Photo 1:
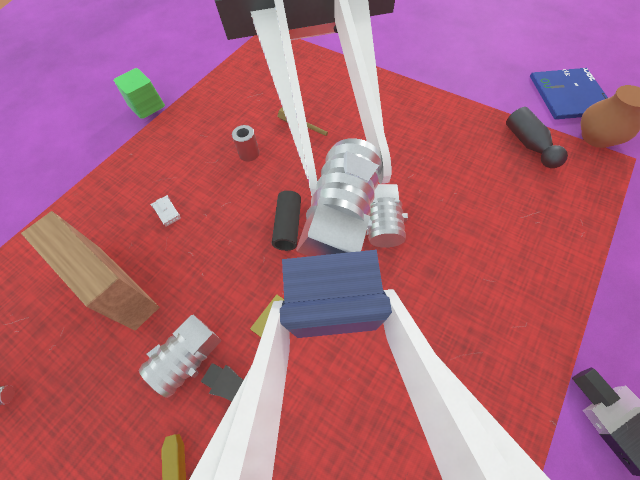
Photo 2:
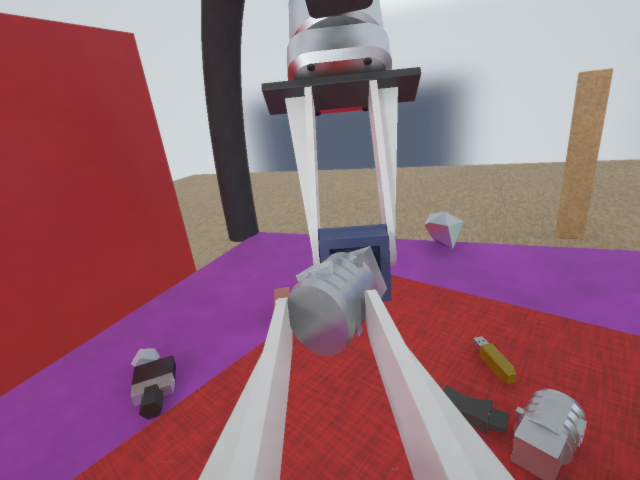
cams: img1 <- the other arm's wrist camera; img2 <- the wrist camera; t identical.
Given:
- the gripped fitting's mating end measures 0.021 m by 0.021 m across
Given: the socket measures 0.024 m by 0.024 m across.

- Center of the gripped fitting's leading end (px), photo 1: [325, 253]
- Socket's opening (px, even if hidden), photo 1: [330, 267]
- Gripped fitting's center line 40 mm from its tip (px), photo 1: [351, 171]
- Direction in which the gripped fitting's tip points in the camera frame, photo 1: [-0.29, 0.88, -0.37]
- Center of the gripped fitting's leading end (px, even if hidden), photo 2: [358, 272]
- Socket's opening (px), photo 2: [355, 271]
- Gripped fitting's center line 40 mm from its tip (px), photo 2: [324, 312]
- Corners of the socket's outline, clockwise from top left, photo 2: [329, 249], [379, 245], [382, 293], [333, 296]
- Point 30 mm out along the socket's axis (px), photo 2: [359, 295]
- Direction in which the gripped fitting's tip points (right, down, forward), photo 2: [0.41, -0.28, 0.87]
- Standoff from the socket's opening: 5 mm
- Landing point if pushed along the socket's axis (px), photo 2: [358, 268]
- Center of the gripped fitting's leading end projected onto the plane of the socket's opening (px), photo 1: [326, 266]

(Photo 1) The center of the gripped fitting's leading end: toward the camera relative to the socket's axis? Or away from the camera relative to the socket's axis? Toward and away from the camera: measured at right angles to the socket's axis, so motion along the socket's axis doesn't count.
Toward

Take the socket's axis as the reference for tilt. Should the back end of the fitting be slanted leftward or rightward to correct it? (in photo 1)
It should be slanted leftward.

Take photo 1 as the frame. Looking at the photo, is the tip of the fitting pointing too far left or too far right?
It's pointing too far left.

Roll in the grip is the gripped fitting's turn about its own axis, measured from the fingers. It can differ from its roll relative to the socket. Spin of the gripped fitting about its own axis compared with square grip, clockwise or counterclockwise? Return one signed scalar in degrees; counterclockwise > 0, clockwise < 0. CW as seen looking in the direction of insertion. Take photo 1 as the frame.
19

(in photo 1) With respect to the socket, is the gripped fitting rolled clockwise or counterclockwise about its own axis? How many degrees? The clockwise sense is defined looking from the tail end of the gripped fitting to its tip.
Counterclockwise, 19 degrees

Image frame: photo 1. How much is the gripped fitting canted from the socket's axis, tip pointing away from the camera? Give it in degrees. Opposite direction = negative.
-3

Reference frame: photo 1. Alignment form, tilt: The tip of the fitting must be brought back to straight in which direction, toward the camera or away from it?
The tip must be brought back 3° away from the camera.

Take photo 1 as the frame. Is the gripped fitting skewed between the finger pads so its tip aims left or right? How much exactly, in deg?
Left, 26 degrees

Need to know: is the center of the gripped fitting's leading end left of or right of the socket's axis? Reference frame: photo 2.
Right

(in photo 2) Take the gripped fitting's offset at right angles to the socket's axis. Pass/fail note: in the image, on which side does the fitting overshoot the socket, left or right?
Right
